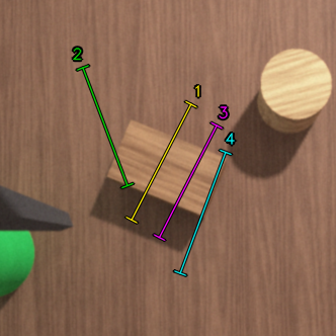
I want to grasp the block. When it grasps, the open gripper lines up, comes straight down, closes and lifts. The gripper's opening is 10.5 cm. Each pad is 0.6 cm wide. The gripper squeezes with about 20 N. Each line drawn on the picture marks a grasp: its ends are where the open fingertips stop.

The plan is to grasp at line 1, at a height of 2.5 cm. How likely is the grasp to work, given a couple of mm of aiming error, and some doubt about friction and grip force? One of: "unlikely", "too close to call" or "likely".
likely
